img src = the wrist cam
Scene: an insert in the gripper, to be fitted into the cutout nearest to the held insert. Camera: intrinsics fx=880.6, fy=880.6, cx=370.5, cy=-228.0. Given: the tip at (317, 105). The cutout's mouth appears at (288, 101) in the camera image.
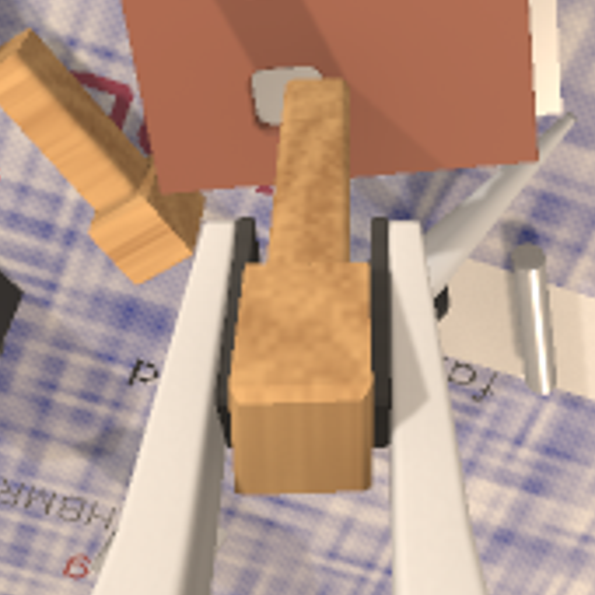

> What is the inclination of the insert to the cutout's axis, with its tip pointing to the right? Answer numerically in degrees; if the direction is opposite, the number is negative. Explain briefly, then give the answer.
Tip at (317, 105)
50 mm back along its center line: (303, 416)
If it were straight, that would be at (288, 417)
The difference has a component of 14.1 px to the right
At about 9.74 px/mm, that's 14.1 / 9.74 = 1.4 mm
Its rear end leans asin(1.4 / 50) = 2° that way, so its tip points to the left
Final answer: -2

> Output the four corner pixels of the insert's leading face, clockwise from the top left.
(284, 78), (349, 77), (349, 131), (286, 133)

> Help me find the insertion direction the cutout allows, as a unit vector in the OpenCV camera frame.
[0.00, -0.28, 0.96]

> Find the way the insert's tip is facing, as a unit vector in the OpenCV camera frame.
[-0.03, -0.28, 0.96]

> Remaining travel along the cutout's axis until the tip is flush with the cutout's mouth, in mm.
0.3 mm

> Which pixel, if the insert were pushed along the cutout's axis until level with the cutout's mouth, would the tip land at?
(317, 104)
